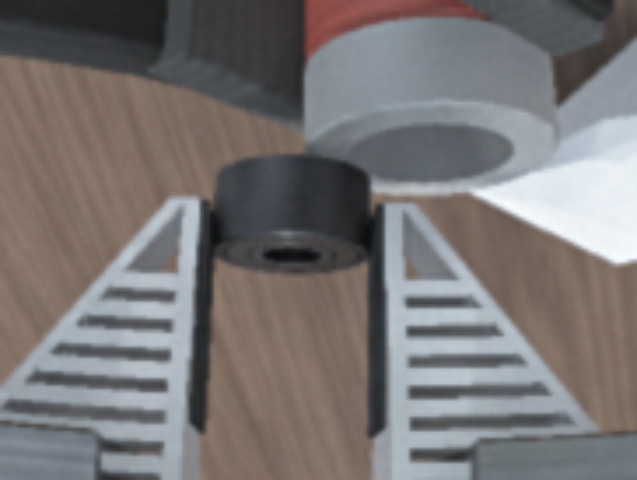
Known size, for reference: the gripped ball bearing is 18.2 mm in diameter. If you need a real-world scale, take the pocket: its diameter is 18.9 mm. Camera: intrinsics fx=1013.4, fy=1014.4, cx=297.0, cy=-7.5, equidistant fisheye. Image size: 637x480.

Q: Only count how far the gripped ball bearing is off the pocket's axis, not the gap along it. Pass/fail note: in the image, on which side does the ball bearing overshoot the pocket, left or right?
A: Left

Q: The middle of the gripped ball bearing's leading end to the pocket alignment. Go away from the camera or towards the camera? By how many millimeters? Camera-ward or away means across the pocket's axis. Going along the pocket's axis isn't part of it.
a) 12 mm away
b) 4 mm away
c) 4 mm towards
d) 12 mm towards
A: c
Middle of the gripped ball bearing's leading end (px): x=293, y=182
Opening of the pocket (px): x=431, y=155
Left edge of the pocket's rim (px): x=347, y=156
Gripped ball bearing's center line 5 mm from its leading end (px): x=292, y=223
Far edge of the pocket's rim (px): x=426, y=183
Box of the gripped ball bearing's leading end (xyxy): [215, 154, 371, 205]
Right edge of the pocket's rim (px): x=513, y=153
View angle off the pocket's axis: 69 degrees
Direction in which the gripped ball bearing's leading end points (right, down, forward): [0.02, -0.87, 0.50]
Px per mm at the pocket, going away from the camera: 3.2
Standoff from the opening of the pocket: 2 mm
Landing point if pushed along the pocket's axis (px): x=293, y=168
